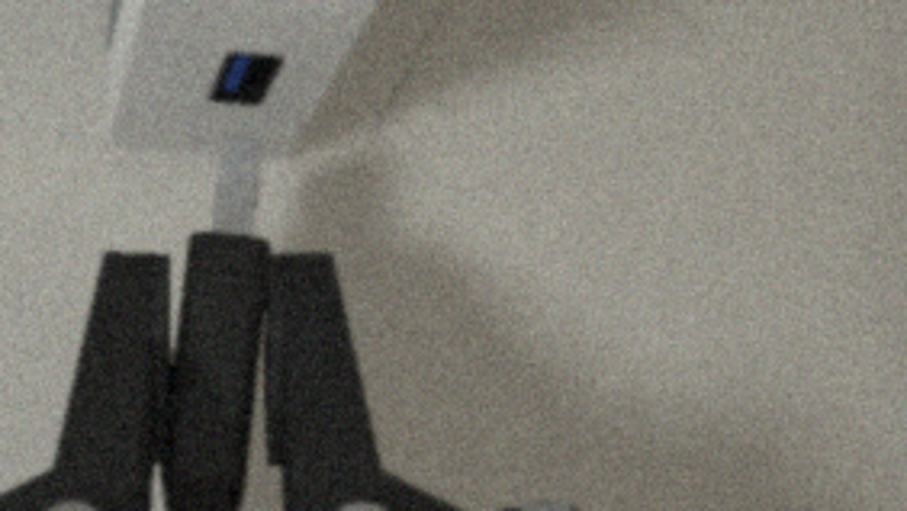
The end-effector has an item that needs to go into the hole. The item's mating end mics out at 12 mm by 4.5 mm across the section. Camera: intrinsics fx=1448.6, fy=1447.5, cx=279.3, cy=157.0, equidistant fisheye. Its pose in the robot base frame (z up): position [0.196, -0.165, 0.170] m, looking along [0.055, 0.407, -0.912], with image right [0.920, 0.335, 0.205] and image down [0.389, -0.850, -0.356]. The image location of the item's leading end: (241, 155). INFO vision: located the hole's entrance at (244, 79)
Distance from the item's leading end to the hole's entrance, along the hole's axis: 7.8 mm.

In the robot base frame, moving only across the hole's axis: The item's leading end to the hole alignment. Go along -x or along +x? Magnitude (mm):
-x, 0.4 mm

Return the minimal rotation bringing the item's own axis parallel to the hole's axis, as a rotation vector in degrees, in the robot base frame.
[-2, -1, 6]

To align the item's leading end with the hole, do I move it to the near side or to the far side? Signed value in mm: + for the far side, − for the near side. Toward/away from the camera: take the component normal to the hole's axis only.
-3.7

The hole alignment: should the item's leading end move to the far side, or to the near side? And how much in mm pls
Near side, 3.7 mm

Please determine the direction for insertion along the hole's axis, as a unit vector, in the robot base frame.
[-0.34, 0.94, 0.00]

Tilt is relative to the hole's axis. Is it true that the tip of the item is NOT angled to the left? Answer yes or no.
yes

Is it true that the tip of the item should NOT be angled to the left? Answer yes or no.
no

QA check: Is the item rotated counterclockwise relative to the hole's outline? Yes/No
Yes

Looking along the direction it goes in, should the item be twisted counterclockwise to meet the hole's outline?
No.

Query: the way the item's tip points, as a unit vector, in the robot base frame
[-0.25, 0.97, 0.03]
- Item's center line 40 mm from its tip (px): (201, 509)
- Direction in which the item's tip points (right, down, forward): [0.10, -0.93, 0.35]
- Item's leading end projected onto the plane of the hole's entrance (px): (242, 92)
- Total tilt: 6°
